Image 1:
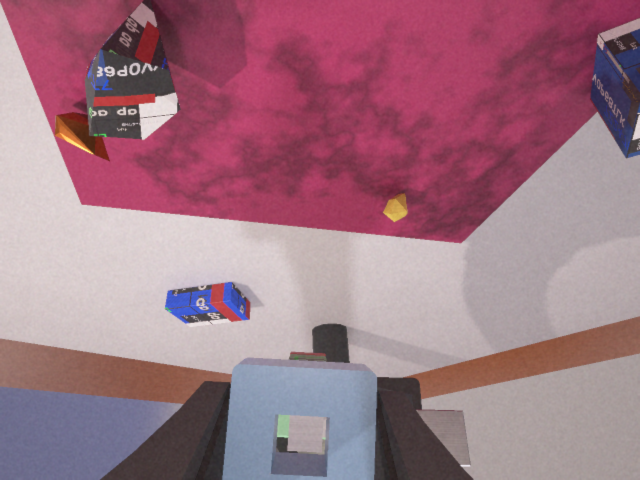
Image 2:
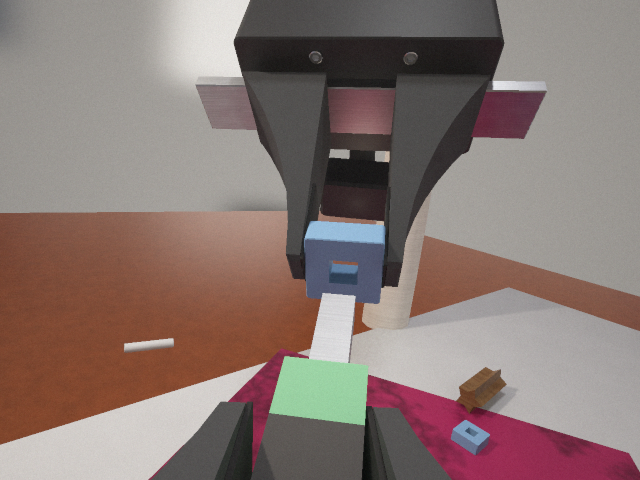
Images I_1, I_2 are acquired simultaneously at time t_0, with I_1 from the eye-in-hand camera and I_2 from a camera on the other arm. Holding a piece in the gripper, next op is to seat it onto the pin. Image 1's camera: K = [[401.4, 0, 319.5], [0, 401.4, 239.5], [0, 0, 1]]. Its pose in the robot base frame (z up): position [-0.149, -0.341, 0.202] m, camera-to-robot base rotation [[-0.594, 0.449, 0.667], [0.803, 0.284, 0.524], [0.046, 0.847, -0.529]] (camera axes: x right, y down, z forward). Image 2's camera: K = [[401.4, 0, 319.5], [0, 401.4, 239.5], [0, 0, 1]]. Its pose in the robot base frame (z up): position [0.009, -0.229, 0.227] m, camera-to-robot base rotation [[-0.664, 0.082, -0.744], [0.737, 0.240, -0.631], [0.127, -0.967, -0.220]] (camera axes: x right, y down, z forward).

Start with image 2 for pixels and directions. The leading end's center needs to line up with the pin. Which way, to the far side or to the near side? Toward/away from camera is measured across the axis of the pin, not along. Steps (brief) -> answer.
Image 2: leading end at [343, 272], pin at [338, 306]
Image 1: leading end at [301, 427], pin at [305, 433]
Let g be the gap along the axis, d the offset away from image 2's camera, and s the offset to the right in image 2
s ≈ -0.3 mm
In image 2 it looks 10.0 mm out along the axis: 0.69 g - 0.72 d = 10.0
In image 1 it looks -0.9 mm out along the axis: 0.27 g - 0.96 d - 0.06 s = -0.9
Solving: g = 21.9 mm, d = 7.1 mm
Final answer: near side
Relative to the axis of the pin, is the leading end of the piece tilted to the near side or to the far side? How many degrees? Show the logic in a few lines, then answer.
Leading end at [343, 272]
10 mm back along its center line: [346, 253]
If it were straight, that would be at [346, 253]
The difference has a component of 0.1 px to the far side
At about 2.52 px/mm, that's 0.1 / 2.52 = 0.0 mm
Its rear end leans asin(0.0 / 10) = 0° that way
Final answer: 0 deg
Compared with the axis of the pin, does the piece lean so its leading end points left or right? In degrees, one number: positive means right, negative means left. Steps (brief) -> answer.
Leading end at [343, 272]
10 mm back along its center line: [346, 253]
If it were straight, that would be at [346, 253]
The difference has a component of 0.1 px left
At about 3.14 px/mm, that's 0.1 / 3.14 = 0.0 mm
Its rear end leans asin(0.0 / 10) = 0° that way
Final answer: 0
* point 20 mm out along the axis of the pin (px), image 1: [305, 466]
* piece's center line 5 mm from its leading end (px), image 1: [301, 435]
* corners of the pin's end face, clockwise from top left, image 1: [289, 414], [323, 416], [321, 452], [287, 450]
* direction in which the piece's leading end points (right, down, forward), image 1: [-0.03, 0.17, 0.98]
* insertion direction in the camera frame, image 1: [-0.03, 0.17, 0.98]
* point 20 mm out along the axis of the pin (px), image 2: [346, 257]
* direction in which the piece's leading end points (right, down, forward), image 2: [-0.15, 0.55, -0.82]
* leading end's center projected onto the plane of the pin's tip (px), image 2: [334, 327]
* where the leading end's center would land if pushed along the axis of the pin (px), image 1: [303, 400]
